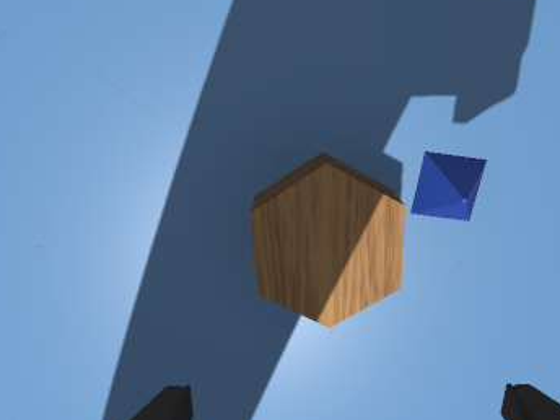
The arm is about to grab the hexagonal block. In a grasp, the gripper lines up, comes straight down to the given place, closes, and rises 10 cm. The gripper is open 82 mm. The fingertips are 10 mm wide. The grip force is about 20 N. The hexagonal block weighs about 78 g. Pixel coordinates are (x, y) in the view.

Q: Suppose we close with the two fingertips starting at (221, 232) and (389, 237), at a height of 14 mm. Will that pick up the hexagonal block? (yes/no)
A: no
